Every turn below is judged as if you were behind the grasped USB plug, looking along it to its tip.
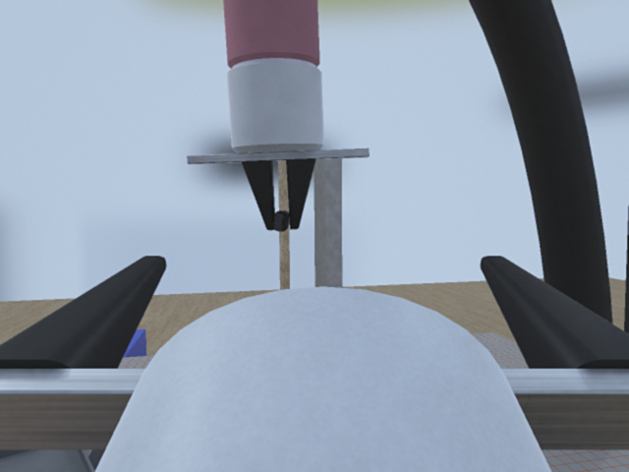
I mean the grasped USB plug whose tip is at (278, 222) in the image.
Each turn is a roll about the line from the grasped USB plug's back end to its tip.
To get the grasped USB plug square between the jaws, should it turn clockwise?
Yes

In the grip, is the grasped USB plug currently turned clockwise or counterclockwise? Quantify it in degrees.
7.9 degrees counterclockwise
